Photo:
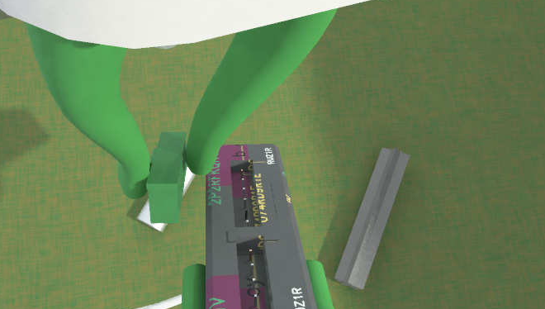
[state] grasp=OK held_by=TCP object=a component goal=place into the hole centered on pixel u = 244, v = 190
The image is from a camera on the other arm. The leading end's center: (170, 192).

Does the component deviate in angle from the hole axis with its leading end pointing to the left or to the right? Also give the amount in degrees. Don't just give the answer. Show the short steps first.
Leading end at (170, 192)
10 mm back along its center line: (169, 166)
If it were straight, that would be at (168, 168)
The difference has a component of 0.7 px to the right
At about 3.06 px/mm, that's 0.7 / 3.06 = 0.2 mm
Its tail end leans asin(0.2 / 10) = 1° that way, so its leading end points to the left
Final answer: 1° left

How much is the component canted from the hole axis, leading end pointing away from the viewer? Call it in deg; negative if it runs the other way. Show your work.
If it were straight, the component would be seen about 53° from end-on
It's seen about 61° from end-on
Its tail end leans 61 - 53 = 8° away from the viewer, so its leading end points toward the viewer
Final answer: -8

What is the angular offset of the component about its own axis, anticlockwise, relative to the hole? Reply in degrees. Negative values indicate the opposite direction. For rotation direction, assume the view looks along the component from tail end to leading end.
-1

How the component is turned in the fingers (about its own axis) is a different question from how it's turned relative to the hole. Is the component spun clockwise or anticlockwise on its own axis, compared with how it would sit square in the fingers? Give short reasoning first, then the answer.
Across its leading end, its midline runs from (158, 192) to (183, 192)
Square in the fingers, that would run from (158, 195) to (182, 190)
So it's rolled about 26° clockwise
Final answer: clockwise

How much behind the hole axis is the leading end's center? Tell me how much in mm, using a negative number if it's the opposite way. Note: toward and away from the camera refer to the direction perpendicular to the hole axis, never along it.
-4.8
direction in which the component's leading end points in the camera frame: [-0.02, 0.89, 0.46]
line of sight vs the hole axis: 53°
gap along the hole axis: 3.9 mm
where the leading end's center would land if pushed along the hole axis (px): (171, 201)
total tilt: 8°
